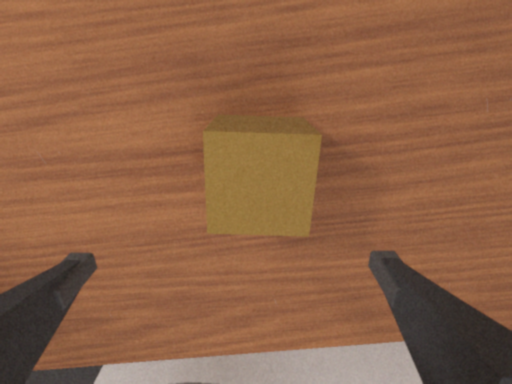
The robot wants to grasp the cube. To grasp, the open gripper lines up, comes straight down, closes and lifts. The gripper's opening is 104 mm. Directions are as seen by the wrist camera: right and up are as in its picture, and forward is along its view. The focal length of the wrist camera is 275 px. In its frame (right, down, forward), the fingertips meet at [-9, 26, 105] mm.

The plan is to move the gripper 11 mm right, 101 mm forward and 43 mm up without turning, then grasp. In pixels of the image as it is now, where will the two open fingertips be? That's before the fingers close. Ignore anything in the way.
[188, 169] and [327, 168]

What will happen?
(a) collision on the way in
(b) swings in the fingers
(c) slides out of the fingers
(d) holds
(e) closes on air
d
